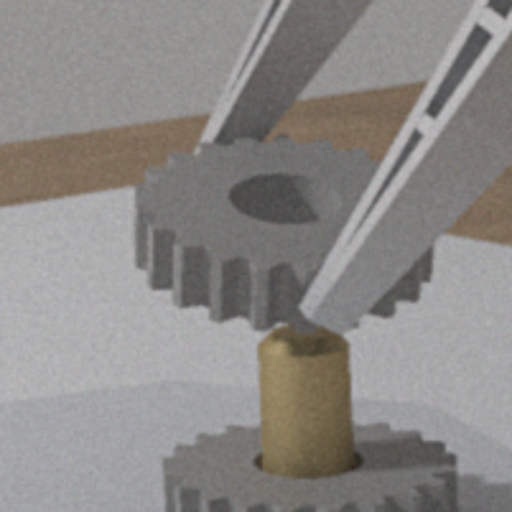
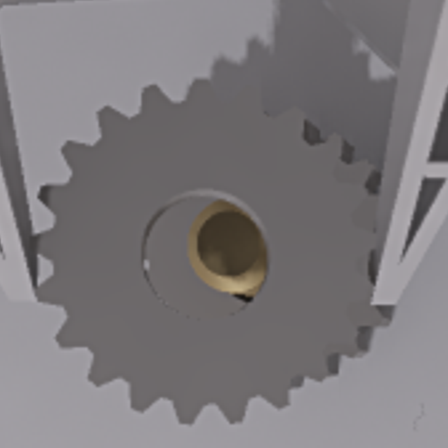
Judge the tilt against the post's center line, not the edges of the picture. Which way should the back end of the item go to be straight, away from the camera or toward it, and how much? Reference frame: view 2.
Away from the camera, 17 degrees.

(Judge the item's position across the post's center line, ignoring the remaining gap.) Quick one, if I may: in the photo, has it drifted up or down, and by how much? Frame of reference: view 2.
Down, 3 mm

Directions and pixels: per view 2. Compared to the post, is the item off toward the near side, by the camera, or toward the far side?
Toward the near side, 1 mm.

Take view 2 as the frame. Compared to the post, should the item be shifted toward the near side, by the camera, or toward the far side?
Toward the far side, 1 mm.

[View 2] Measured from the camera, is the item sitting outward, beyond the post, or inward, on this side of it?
Inward
